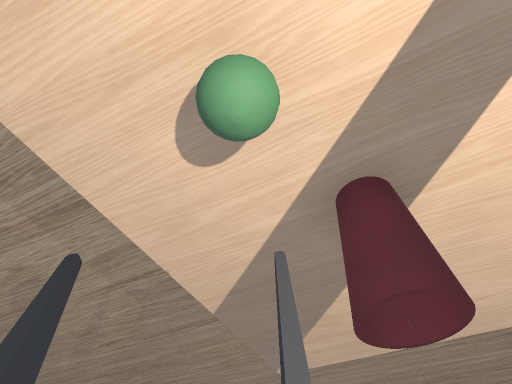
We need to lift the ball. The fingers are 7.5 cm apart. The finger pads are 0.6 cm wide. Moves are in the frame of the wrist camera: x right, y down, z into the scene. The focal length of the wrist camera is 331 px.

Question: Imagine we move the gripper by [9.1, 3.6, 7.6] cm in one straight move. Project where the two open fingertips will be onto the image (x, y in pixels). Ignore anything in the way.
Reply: [294, 290] and [415, 289]

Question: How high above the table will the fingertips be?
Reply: 8.9 cm

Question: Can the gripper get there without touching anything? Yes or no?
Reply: No

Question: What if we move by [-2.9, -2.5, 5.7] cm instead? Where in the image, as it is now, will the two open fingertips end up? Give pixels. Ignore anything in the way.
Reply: [83, 193] and [217, 191]

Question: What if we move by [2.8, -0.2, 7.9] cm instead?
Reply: [192, 228] and [312, 227]
